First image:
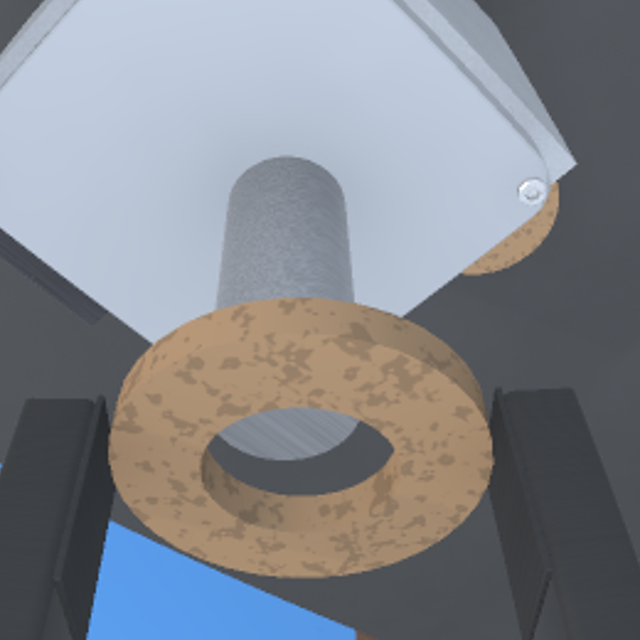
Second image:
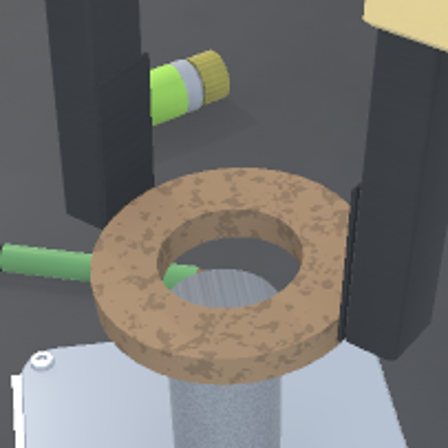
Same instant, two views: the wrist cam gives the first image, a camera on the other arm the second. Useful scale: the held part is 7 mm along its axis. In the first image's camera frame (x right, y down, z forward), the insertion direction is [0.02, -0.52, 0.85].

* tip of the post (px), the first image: (283, 405)
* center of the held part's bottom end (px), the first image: (301, 437)
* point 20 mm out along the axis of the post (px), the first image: (281, 514)
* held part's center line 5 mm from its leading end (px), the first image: (300, 466)
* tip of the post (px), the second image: (222, 307)
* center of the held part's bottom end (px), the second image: (232, 284)
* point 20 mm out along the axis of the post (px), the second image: (219, 219)
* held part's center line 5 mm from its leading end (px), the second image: (230, 263)
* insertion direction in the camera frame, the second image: [0.02, 0.64, 0.77]
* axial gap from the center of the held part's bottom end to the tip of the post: 6.5 mm
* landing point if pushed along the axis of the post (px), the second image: (233, 311)
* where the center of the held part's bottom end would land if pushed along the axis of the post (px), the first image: (300, 405)
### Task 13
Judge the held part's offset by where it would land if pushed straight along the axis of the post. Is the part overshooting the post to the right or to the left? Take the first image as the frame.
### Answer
right
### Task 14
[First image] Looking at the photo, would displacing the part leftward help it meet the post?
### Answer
Yes
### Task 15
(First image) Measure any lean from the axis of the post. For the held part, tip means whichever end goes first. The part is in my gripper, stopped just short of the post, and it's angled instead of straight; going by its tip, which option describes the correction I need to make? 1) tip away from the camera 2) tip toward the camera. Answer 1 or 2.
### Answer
1
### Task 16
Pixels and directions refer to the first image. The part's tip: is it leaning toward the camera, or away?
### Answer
toward
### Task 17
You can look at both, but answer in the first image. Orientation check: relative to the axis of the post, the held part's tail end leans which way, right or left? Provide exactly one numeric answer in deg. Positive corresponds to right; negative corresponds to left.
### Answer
-1
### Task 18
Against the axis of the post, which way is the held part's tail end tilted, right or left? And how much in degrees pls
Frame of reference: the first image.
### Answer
left, 1 deg
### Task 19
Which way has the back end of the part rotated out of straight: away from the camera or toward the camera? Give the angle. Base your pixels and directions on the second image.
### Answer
Toward the camera, 2°
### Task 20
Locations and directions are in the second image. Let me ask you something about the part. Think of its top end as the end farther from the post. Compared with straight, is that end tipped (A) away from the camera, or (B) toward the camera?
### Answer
B
